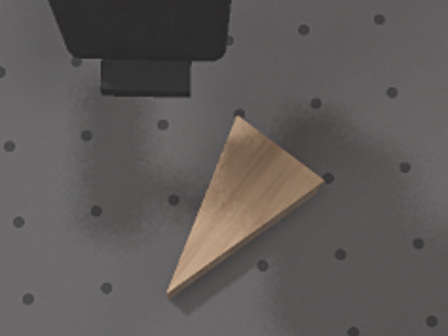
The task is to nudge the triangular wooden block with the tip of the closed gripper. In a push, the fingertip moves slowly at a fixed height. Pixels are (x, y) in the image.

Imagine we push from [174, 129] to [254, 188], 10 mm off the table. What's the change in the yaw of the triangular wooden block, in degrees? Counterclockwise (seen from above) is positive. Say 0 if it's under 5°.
-29
